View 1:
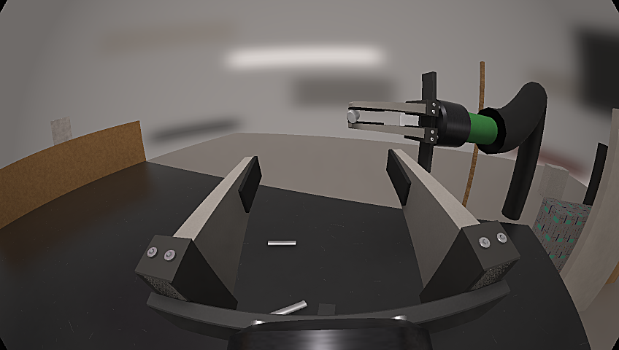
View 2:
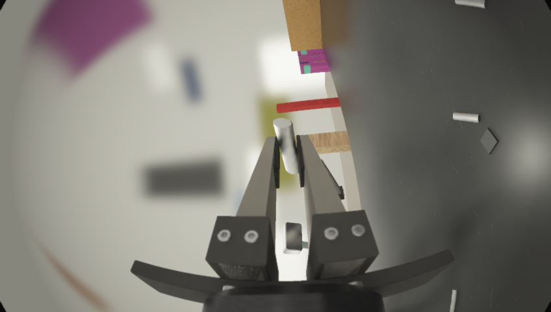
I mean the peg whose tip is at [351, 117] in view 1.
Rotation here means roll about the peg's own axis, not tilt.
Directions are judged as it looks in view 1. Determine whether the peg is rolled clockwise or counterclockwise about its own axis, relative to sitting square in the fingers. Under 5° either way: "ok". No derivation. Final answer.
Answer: Counterclockwise
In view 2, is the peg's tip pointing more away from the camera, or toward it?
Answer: Away
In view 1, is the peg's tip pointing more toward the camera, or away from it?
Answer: Toward
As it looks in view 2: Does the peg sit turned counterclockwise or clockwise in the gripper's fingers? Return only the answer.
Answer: Clockwise
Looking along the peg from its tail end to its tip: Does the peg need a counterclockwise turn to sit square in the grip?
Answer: Yes
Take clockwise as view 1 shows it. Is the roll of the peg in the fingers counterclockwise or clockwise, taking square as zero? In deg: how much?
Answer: Counterclockwise, 26.4°
